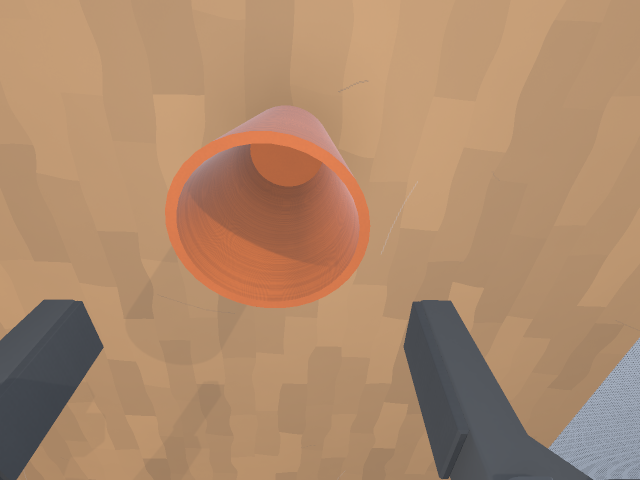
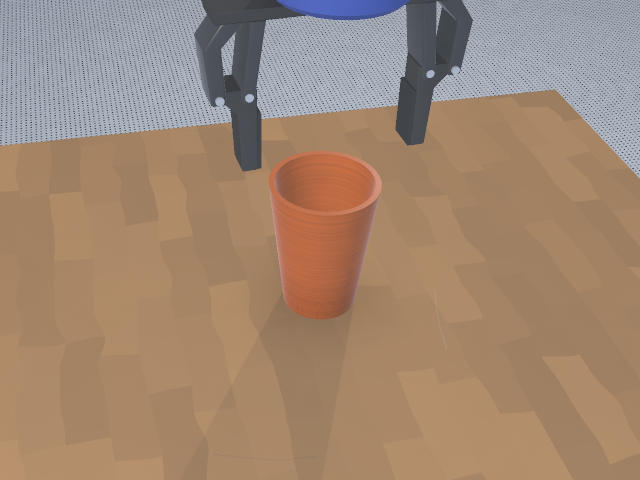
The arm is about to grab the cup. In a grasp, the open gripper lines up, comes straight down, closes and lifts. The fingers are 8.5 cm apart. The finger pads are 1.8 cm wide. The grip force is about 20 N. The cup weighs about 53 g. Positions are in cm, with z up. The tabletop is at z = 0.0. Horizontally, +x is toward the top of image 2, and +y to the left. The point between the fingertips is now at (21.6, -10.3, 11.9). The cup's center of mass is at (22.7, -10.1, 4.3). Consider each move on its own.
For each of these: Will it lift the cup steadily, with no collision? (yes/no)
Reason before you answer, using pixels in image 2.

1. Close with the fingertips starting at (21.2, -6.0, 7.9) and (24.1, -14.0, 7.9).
Open fingertips: (254, 208) and (388, 184)
Their height above the table: 7.9 cm
Way in: clear.
The fingers overlap it by 1.0 cm from their tips.
Width at the pads: 6.5 cm
Once gripped, the pads press on it head-on.
Weight: about 53 g
Center of mass: (321, 243), 0.1 cm horizontally from the middle of where it's gripped
The pads can hold that.
Answer: yes

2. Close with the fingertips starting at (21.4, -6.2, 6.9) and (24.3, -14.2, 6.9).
Open fingertips: (257, 220) and (389, 195)
Their height above the table: 6.9 cm
Way in: clear.
The fingers overlap it by 2.0 cm from their tips.
Width at the pads: 6.5 cm
Once gripped, the pads press on it head-on.
Weight: about 53 g
Center of mass: (321, 243), 0.1 cm horizontally from the middle of where it's gripped
The pads can hold that.
Answer: yes

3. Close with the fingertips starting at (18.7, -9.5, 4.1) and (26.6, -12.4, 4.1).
Open fingertips: (312, 289) and (357, 209)
Their height above the table: 4.1 cm
Way in: clear.
The fingers overlap it by 4.8 cm from their tips.
Width at the pads: 6.2 cm
Once gripped, the pads press on it head-on.
Weight: about 53 g
Center of mass: (321, 243), 0.9 cm horizontally from the middle of where it's gripped
The pads can hold that.
Answer: yes

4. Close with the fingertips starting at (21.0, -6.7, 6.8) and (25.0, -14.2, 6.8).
Open fingertips: (266, 226) and (389, 190)
Their height above the table: 6.8 cm
Way in: clear.
The fingers overlap it by 2.1 cm from their tips.
Width at the pads: 6.5 cm
Once gripped, the pads press on it head-on.
Weight: about 53 g
Center of mass: (321, 243), 0.1 cm horizontally from the middle of where it's gripped
The pads can hold that.
Answer: yes

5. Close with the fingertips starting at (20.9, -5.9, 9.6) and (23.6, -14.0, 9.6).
Open fingertips: (252, 188) and (391, 165)
Their height above the table: 9.6 cm
Way in: clear.
Between the pads: nothing. They close 0.7 cm short of it.
Answer: no

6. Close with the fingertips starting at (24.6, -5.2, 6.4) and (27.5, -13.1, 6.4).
Open fingertips: (243, 195) and (370, 173)
Their height above the table: 6.4 cm
Way in: clear.
The fingers overlap it by 2.5 cm from their tips.
They meet a corner or a slope.
That's too steep for friction to hold.
Answer: no
